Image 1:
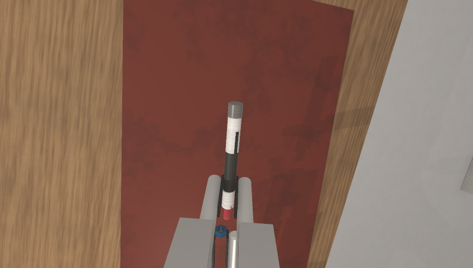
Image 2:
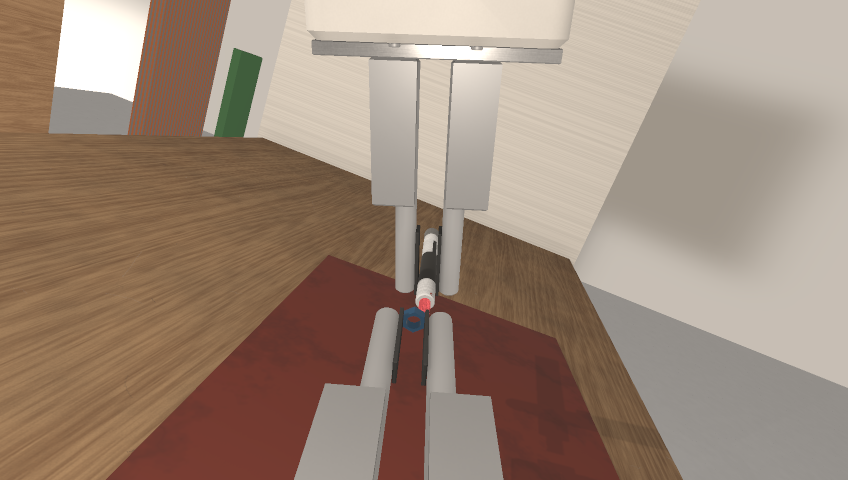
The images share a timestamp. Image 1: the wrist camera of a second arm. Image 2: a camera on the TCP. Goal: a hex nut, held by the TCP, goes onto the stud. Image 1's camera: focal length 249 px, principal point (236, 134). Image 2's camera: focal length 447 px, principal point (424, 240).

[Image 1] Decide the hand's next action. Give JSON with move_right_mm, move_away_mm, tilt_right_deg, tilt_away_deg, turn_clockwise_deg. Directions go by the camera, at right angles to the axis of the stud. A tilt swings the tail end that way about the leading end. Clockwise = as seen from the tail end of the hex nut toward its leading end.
{"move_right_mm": 4.1, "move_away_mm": 4.5, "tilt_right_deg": -2, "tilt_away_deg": 0, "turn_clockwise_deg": 0}
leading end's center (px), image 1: (221, 228)
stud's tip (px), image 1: (226, 217)
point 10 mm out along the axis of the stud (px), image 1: (226, 227)
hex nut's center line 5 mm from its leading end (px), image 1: (220, 233)
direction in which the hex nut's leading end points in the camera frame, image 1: [0.05, -0.93, -0.36]
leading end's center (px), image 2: (414, 316)
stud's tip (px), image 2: (423, 315)
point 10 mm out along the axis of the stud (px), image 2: (422, 327)
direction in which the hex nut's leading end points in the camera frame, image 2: [0.03, -0.41, 0.91]
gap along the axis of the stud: 8 mm
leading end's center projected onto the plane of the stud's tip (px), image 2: (415, 306)
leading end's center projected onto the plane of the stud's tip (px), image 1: (221, 220)
